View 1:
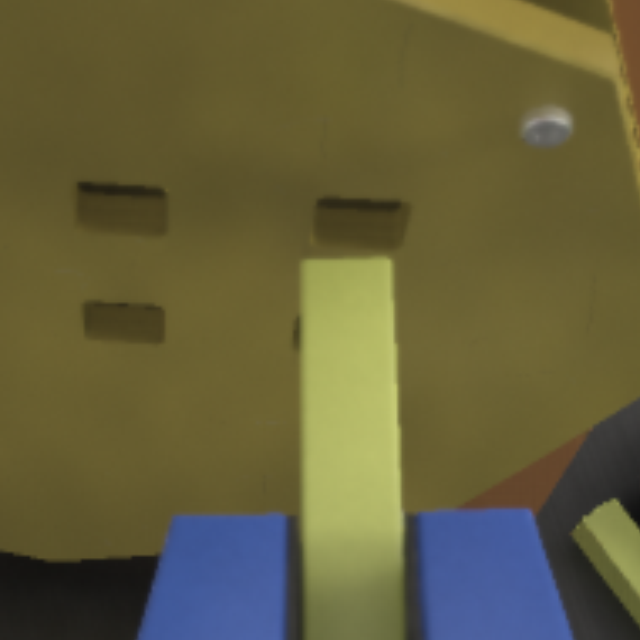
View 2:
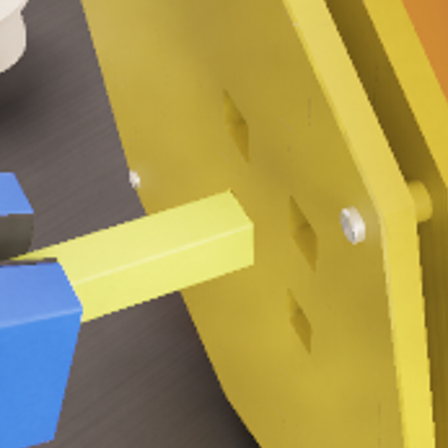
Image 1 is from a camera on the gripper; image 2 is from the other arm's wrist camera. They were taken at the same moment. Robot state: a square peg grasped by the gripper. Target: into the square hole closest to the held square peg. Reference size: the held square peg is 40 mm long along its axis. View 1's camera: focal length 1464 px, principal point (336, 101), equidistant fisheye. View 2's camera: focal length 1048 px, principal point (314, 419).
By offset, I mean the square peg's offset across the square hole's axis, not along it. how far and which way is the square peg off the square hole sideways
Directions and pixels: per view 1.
1.2 mm left
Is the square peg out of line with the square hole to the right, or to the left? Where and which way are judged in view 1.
left
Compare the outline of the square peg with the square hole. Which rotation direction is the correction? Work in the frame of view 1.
Clockwise
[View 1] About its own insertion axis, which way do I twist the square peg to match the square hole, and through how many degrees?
Clockwise, through 7 degrees.
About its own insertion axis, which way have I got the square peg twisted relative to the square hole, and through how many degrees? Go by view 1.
Counterclockwise, through 7 degrees.
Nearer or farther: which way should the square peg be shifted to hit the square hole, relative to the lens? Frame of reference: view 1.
Farther
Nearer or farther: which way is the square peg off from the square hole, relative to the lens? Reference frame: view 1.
Nearer
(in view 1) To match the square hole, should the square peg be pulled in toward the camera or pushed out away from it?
Pushed out
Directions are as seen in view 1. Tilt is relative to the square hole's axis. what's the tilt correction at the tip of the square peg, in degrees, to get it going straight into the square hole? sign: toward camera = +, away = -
+4°
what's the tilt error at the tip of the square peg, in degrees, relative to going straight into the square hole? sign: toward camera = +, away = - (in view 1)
-4°
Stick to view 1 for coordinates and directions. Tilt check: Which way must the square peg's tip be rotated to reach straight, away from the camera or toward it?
The tip must be rotated 4° toward the camera.
